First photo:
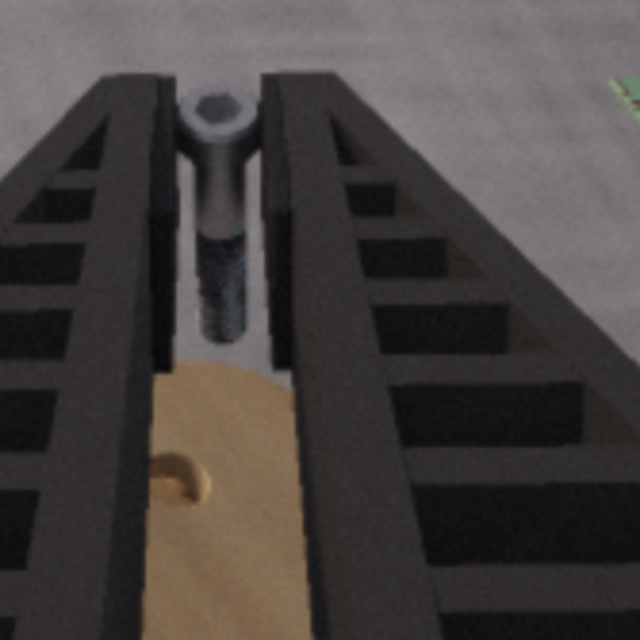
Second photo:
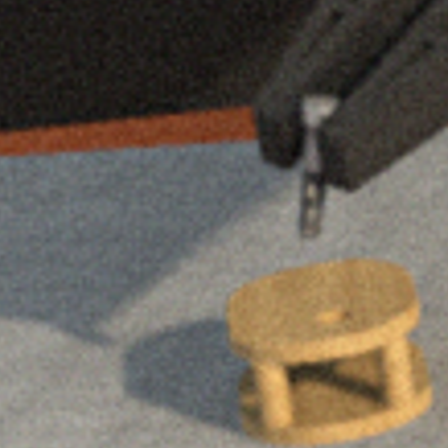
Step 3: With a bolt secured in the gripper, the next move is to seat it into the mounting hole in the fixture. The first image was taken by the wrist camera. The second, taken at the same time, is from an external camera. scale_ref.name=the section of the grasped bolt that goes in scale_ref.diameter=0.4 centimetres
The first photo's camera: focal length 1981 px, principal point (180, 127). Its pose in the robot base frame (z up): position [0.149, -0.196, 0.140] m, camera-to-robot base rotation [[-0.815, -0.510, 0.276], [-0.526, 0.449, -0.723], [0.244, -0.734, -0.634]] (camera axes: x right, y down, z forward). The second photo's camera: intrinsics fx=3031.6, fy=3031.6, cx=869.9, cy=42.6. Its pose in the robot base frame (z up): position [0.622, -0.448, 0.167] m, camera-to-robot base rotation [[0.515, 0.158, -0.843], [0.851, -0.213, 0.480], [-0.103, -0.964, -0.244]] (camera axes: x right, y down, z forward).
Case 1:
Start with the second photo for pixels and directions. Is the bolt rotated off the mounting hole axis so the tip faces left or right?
Left
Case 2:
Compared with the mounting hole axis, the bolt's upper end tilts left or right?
Right
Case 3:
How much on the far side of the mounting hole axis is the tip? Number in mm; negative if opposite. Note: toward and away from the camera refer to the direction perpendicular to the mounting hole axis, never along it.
-3
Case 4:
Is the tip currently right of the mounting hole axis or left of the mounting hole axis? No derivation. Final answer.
Left
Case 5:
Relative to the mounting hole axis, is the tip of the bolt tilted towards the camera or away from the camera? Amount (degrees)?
9 deg away
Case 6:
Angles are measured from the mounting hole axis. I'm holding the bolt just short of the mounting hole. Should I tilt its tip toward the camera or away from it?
Toward the camera.
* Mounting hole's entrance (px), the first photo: (176, 479)
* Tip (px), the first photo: (222, 328)
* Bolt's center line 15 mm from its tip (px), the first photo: (219, 186)
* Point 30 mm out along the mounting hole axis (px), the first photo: (278, 217)
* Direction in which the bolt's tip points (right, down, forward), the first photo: [0.02, 0.75, 0.66]
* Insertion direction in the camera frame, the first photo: [-0.24, 0.73, 0.63]
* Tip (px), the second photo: (309, 234)
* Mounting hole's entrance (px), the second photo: (335, 315)
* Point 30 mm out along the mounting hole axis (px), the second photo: (306, 135)
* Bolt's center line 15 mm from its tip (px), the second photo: (317, 146)
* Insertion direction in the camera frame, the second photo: [0.10, 0.96, 0.24]
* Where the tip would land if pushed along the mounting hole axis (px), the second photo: (323, 322)
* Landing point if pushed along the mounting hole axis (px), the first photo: (176, 448)
